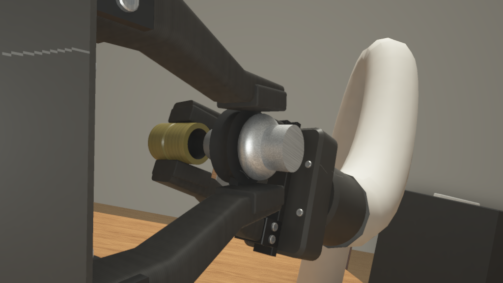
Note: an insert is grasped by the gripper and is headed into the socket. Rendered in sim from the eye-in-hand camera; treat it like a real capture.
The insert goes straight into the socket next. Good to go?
Yes. It's lined up and straight, so push it straight in.
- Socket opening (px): [198, 143]
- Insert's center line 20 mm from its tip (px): [246, 146]
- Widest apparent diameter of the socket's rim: 31 px
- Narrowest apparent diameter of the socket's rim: 22 px
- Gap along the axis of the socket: 10 mm
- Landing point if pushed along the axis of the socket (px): [198, 143]
